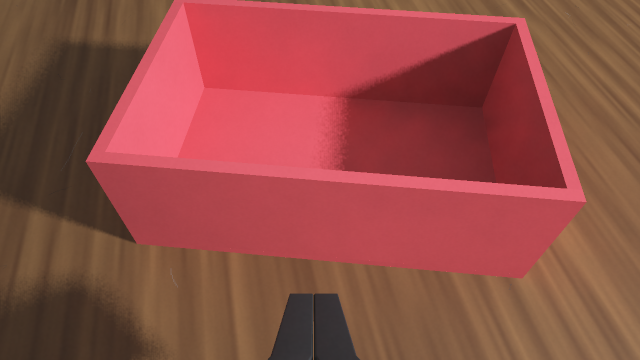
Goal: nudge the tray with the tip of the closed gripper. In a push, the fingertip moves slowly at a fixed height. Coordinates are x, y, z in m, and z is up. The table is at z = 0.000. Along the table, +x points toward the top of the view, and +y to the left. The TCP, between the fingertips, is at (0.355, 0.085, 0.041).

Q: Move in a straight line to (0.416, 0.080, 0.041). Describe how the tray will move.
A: It slides along with almost no turn.

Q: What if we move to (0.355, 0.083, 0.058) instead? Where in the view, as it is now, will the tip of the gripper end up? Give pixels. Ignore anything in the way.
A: (320, 307)

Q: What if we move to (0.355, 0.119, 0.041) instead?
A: (160, 339)
